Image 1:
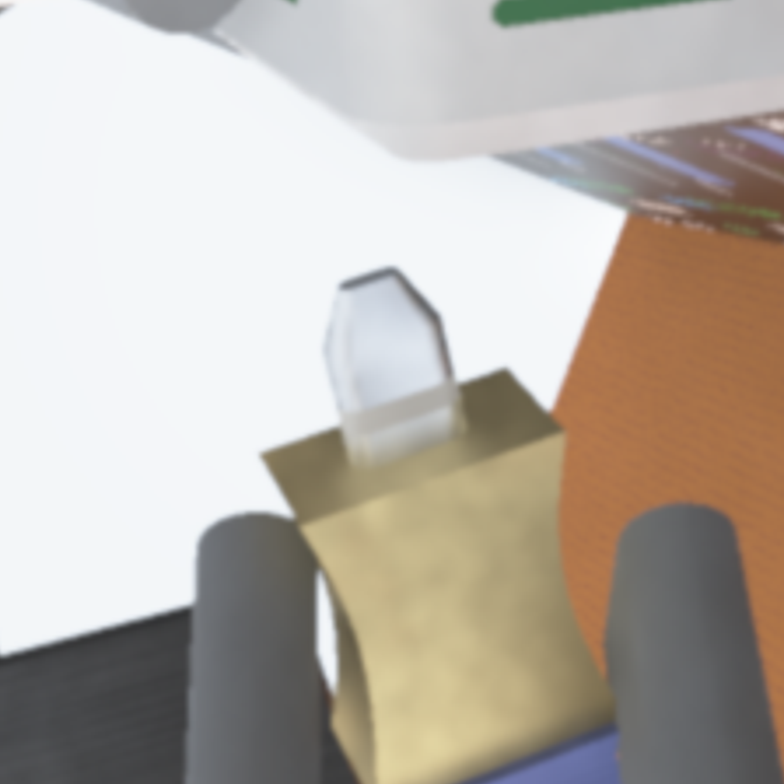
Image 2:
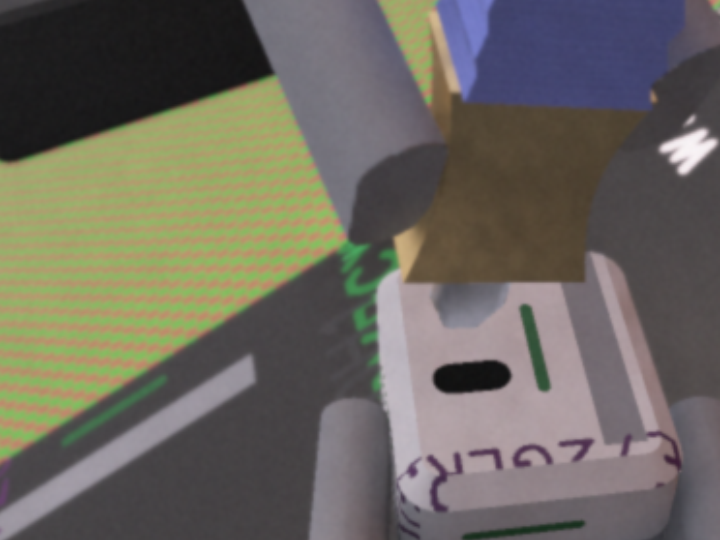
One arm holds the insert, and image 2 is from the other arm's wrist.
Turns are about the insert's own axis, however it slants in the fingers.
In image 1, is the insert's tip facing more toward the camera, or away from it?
Toward

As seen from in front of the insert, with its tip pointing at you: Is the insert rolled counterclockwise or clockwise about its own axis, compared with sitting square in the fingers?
Counterclockwise
